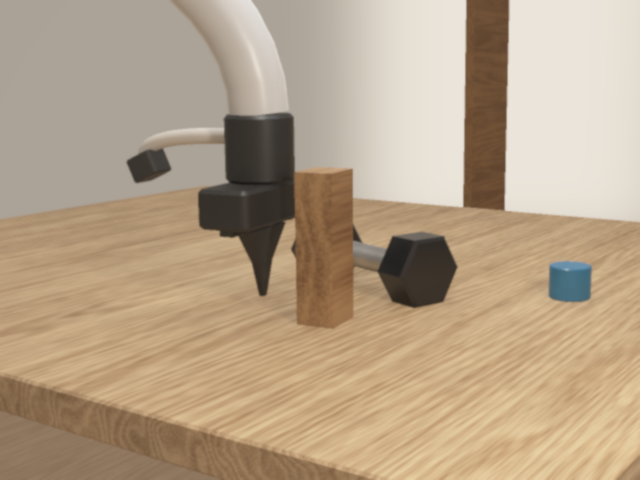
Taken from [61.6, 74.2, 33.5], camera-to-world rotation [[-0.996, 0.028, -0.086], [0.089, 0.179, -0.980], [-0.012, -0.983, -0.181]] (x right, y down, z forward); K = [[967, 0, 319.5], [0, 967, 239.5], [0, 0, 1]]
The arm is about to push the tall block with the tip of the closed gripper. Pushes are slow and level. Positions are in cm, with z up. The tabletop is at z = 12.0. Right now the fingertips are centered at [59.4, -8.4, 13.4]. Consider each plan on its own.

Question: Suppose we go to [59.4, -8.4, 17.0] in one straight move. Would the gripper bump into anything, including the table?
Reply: No

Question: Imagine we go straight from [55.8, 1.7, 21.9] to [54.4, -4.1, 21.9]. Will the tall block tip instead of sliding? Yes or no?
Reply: Yes

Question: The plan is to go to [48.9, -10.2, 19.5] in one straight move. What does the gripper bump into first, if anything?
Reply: The tall block

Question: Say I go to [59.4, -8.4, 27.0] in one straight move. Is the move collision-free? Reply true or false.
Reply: true

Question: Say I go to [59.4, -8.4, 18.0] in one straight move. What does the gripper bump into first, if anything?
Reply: Nothing
